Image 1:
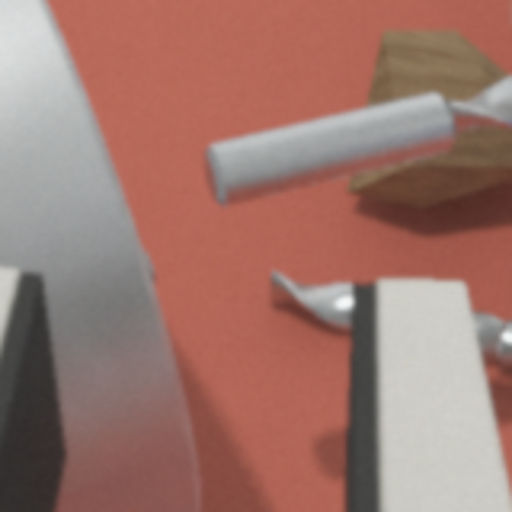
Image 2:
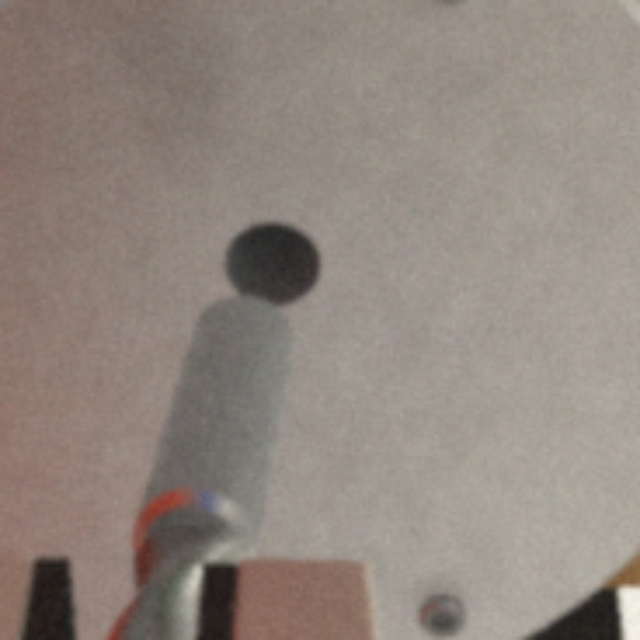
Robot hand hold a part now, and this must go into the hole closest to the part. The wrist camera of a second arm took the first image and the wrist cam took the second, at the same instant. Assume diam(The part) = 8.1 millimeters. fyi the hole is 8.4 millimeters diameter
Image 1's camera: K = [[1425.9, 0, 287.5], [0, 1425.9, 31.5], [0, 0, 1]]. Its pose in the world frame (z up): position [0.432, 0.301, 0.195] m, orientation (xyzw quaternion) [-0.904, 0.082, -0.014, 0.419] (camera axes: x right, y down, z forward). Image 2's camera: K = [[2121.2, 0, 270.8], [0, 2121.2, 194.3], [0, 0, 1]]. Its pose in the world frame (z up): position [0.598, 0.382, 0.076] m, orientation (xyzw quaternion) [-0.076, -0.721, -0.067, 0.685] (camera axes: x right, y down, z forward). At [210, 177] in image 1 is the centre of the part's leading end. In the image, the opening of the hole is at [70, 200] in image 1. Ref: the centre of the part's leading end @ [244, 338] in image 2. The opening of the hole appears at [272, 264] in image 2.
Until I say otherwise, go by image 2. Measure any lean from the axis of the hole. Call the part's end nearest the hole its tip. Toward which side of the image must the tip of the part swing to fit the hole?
Left

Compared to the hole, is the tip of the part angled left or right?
Right.

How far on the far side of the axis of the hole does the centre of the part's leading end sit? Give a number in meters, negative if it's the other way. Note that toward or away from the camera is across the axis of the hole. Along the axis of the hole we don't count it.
-0.0033

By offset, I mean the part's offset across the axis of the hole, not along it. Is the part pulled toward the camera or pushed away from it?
pulled

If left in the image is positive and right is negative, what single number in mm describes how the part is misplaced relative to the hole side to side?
+1.8 mm

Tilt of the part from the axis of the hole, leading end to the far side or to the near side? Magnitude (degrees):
far side, 7°

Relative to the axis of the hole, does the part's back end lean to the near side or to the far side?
near side

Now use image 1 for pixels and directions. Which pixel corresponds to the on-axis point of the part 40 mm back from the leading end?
[499, 108]

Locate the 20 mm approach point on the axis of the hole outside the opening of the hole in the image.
[218, 144]

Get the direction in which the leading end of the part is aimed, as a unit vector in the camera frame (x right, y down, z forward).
[-0.95, 0.20, -0.25]

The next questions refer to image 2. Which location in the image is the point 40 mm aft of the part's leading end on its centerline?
[176, 616]

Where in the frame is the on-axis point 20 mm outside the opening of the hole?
[262, 395]

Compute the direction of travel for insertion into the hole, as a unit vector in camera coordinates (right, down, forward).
[0.04, -0.48, 0.88]

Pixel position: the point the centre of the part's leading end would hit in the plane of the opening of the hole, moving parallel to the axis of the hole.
[255, 229]

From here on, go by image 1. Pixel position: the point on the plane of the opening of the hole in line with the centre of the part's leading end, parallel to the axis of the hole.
[81, 226]
